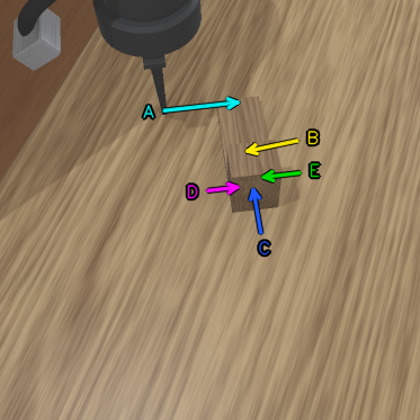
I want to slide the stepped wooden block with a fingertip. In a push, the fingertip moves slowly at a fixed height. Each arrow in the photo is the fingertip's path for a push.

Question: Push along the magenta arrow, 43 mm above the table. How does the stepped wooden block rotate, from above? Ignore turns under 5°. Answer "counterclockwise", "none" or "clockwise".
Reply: counterclockwise
